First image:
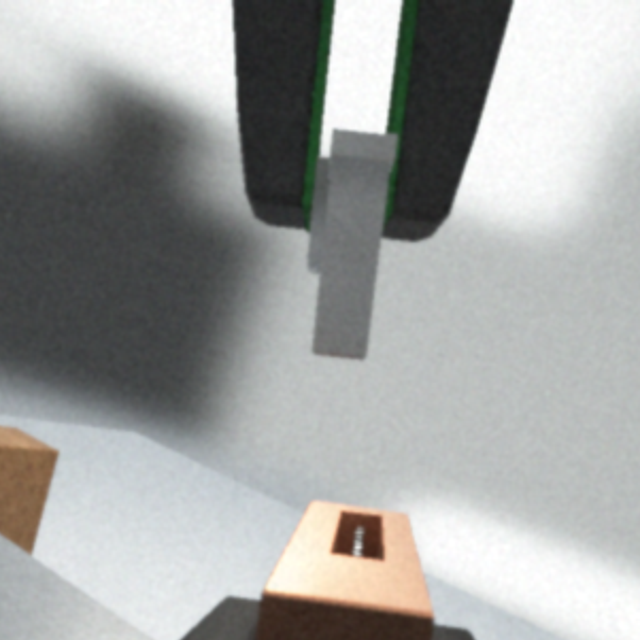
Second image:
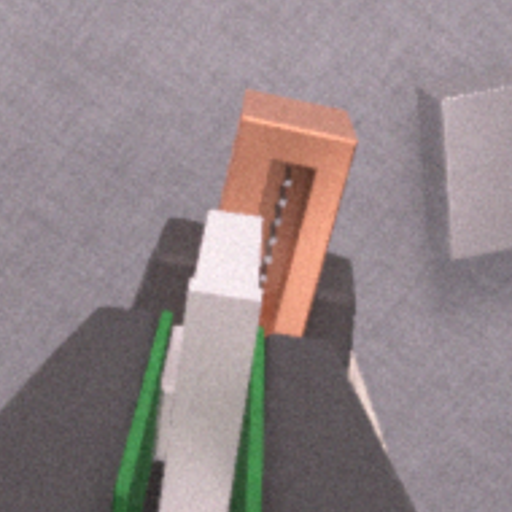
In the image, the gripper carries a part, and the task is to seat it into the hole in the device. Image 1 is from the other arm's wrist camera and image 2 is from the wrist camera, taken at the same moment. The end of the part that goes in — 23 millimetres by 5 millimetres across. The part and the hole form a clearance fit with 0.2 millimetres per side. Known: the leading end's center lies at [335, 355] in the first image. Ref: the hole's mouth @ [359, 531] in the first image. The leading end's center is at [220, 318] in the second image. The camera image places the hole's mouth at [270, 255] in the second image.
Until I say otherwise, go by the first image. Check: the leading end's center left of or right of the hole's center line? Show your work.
Leading end at [335, 355], hole at [359, 531]
Gap along the axis ≈ 18.8 mm
Pushed straight in, it lands at [315, 527]
Its miss has a component of 44.2 px left
Scale that way ≈ 8.93 px/mm
Offset = 44.2 / 8.93 = 4.9 mm
Final answer: left
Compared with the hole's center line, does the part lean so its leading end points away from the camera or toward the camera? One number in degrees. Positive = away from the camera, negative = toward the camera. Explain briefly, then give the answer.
Leading end at [335, 355]
10 mm back along its center line: [346, 257]
If it were straight, that would be at [346, 258]
The difference has a component of 0.8 px toward the camera
At about 1.74 px/mm, that's 0.8 / 1.74 = 0.5 mm
Its back end leans asin(0.5 / 10) = 3° that way, so its leading end points away from the camera
Final answer: 3
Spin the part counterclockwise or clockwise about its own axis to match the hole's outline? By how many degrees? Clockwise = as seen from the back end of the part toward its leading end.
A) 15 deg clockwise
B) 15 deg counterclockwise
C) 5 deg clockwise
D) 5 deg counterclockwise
C
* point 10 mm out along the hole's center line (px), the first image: [371, 443]
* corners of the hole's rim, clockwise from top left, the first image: [341, 510], [382, 515], [385, 561], [329, 554]
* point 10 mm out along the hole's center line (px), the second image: [270, 290]
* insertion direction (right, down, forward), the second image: [0.15, -0.29, 0.95]
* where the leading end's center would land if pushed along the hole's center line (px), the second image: [229, 248]
